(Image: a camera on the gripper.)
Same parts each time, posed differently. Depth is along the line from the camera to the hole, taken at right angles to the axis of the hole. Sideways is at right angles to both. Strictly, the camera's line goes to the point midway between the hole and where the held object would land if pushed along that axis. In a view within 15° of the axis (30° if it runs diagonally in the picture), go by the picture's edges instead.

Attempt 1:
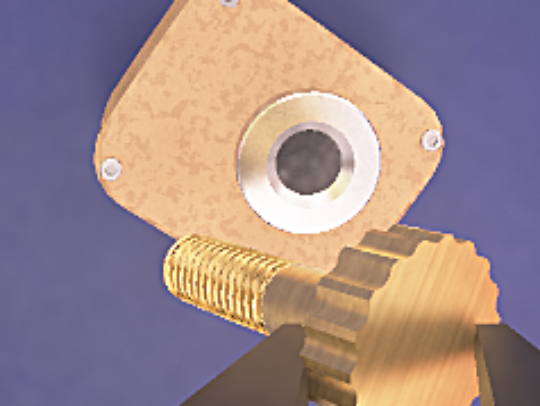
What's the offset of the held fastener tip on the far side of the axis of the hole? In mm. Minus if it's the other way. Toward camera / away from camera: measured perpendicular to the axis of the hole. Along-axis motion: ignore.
5
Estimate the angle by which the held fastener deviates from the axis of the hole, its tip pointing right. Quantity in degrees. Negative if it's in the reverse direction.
-31.5
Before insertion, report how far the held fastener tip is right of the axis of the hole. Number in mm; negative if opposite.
-26
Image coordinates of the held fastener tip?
[190, 266]
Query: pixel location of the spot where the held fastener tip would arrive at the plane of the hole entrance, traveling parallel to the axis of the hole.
[186, 237]

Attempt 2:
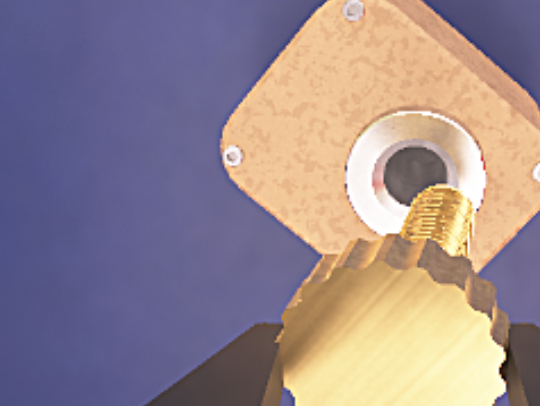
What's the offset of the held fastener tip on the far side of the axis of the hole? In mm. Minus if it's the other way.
2
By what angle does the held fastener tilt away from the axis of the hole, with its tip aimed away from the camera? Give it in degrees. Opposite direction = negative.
0.0
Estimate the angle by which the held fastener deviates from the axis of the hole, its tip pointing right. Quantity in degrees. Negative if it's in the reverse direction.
5.8
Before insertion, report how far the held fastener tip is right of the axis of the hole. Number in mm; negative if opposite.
6
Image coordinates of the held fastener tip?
[443, 214]
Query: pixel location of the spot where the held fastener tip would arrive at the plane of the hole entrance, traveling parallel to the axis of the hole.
[444, 192]

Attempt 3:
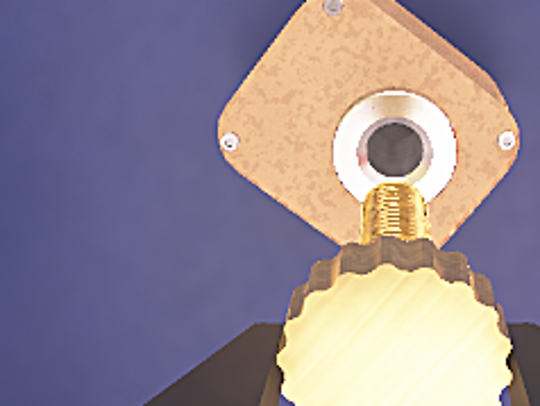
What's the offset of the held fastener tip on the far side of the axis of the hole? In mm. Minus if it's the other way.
0
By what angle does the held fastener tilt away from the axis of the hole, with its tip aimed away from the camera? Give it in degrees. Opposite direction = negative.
0.0
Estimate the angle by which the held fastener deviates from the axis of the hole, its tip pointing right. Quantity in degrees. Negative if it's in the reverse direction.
0.0
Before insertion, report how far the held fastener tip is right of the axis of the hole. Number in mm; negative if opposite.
0
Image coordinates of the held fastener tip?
[394, 209]
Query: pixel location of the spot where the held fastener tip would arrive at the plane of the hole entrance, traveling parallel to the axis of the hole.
[394, 153]

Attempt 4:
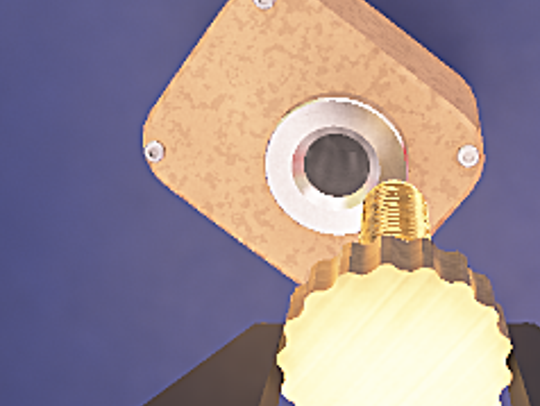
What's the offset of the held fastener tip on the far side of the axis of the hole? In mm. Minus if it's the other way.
2
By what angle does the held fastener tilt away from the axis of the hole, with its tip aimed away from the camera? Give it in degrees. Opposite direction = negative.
0.8
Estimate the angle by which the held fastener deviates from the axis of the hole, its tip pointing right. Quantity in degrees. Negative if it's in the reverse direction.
-3.0
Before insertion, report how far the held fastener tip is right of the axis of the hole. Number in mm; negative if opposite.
12
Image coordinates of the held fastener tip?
[394, 209]
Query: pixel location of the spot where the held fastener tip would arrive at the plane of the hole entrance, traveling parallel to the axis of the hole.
[397, 194]

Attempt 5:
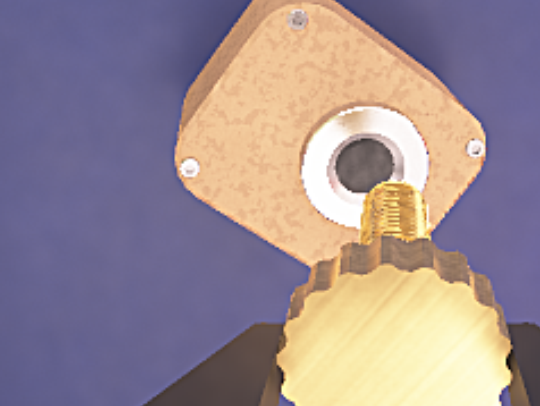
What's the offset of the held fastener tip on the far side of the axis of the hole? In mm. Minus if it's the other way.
-2
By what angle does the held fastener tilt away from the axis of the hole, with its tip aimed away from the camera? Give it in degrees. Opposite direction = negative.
6.7
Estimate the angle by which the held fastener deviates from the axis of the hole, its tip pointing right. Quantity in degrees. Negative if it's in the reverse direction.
9.3
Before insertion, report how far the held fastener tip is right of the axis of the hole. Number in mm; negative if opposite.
2
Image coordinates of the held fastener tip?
[394, 209]
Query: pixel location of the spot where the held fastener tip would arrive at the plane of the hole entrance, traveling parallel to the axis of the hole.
[370, 157]
